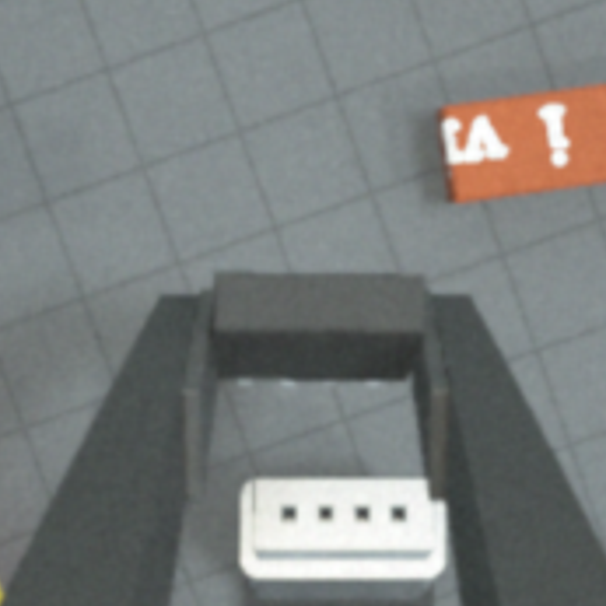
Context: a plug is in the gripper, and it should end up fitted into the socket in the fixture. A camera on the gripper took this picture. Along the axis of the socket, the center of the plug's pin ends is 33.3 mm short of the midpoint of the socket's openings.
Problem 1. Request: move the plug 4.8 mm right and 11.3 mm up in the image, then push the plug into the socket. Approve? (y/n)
No. That move goes the wrong way. Tilt the plug's rear end 2° left, pivoting on its tip. Move the plug 4.8 mm right and 11.3 mm down in the image. Then push it straight in.
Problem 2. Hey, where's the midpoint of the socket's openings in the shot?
[343, 514]
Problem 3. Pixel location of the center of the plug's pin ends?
[308, 379]
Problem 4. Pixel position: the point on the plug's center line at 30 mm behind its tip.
[319, 309]
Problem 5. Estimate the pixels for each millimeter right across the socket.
7.2
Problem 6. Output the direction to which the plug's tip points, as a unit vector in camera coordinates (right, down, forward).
[-0.04, 0.28, 0.96]
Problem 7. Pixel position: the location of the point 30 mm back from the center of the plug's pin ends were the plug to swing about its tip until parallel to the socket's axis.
[307, 309]
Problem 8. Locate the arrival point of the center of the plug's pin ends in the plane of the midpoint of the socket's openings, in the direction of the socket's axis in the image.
[309, 434]
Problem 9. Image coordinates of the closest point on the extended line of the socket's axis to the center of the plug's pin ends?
[348, 472]
